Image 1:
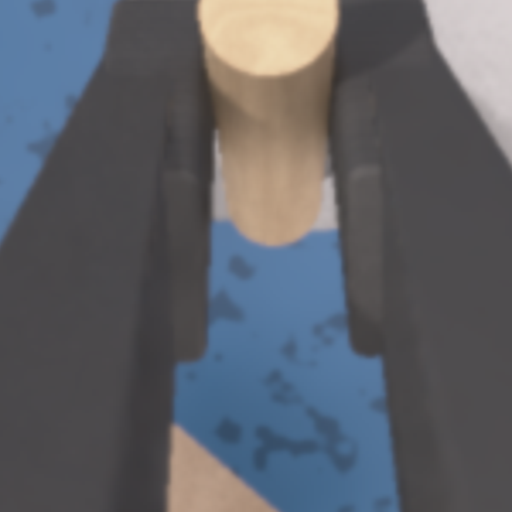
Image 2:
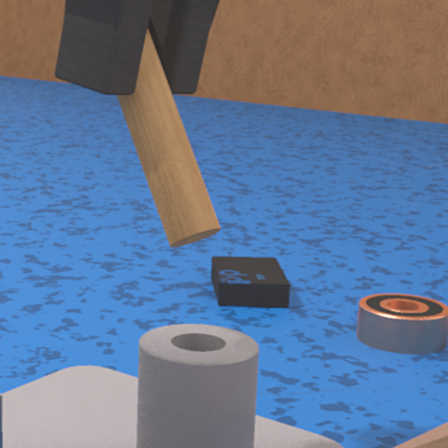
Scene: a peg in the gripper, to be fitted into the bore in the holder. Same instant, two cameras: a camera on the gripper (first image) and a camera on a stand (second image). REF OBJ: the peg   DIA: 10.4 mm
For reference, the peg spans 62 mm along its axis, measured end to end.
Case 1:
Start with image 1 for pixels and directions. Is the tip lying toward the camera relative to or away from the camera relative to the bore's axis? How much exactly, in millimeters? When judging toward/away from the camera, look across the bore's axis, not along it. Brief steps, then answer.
Image 1: tip at [273, 198], bore at [309, 137]
Image 2: tip at [195, 237], bore at [198, 342]
Let g be the gap along the axis, d the offset away from image 1's camera, and s the offset to the right in image 1
s ≈ -3.0 mm
In image 1 it looks 7.1 mm out along the axis: 0.26 g + 0.96 d + 0.03 s = 7.1
In image 2 it looks 20.3 mm out along the axis: 0.94 g - 0.25 d + 0.22 s = 20.3
Solving: g = 22.7 mm, d = 1.4 mm
Answer: away, 1.4 mm

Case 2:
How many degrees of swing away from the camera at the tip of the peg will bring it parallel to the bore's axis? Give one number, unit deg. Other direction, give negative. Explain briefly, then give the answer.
Tip at [273, 198]
50 mm back along its center line: [269, 57]
If it were straight, that would be at [239, 380]
The difference has a component of 296.6 px toward the camera
At about 11.7 px/mm, that's 296.6 / 11.7 = 25.4 mm
Its back end leans asin(25.4 / 50) = 31° that way, so its tip points away from the camera
Answer: -31
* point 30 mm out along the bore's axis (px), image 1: [299, 212]
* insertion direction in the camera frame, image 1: [0.06, -0.21, 0.98]
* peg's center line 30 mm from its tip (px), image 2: [145, 99]
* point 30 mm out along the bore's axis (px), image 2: [204, 198]
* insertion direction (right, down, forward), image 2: [0.01, 0.97, 0.24]
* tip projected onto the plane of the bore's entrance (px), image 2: [191, 346]
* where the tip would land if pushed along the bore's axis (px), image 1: [284, 143]
